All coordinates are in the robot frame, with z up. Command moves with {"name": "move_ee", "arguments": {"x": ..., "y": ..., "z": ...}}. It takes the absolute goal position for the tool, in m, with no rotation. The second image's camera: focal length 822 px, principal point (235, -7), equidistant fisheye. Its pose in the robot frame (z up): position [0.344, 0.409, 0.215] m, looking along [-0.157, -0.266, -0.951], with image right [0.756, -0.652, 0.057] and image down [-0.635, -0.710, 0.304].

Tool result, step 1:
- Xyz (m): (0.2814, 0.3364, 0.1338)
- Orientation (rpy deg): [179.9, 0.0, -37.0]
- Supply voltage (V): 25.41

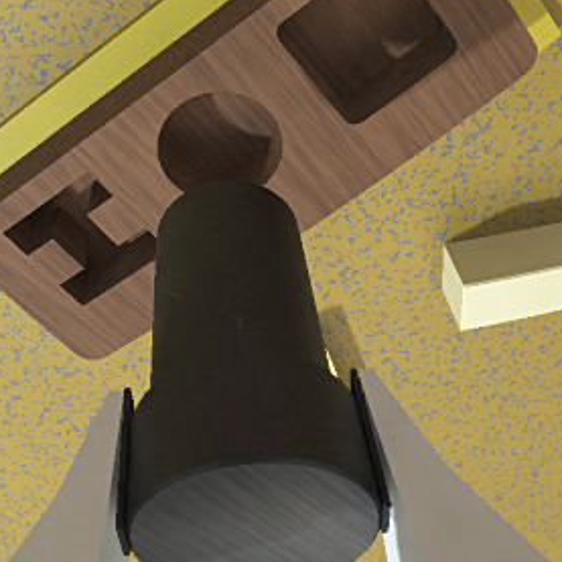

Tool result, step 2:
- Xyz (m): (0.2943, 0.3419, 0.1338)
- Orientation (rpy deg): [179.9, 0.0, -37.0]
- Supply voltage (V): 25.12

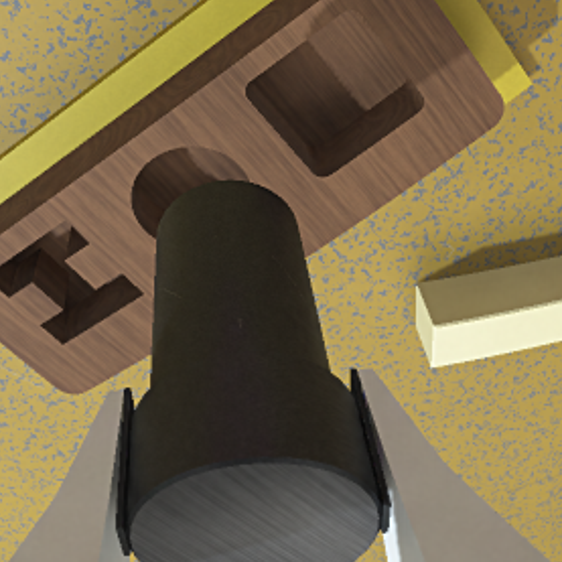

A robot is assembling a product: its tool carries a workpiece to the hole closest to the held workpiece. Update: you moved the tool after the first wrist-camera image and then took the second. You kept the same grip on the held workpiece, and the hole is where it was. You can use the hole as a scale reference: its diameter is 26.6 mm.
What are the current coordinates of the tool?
(0.2943, 0.3419, 0.1338)
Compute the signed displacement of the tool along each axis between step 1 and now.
(0.0129, 0.0055, 0.0000)
